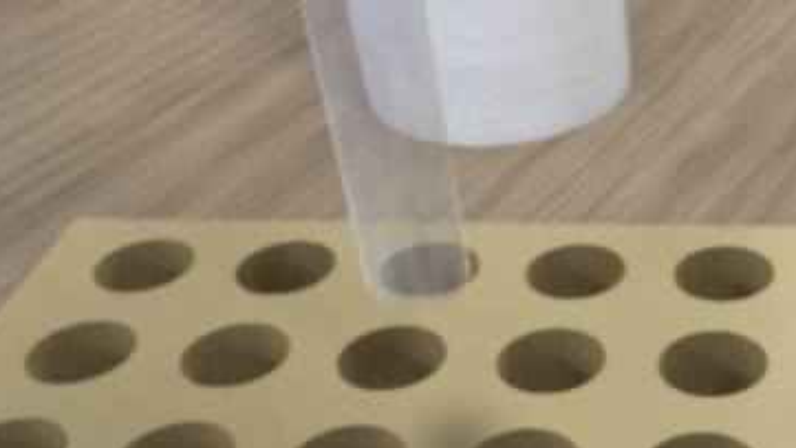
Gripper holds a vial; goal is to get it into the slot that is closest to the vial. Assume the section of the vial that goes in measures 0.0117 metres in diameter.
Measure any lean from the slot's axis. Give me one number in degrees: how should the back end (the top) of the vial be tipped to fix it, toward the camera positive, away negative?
+3°

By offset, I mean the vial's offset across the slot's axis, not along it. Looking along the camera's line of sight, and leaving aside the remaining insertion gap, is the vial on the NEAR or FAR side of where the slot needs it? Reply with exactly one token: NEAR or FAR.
NEAR

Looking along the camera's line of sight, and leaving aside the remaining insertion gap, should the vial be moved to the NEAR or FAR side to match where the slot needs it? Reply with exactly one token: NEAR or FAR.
FAR

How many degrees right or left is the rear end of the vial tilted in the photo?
2° right.

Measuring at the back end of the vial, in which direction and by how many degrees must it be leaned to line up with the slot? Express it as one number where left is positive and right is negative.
+2°

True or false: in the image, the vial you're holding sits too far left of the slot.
False
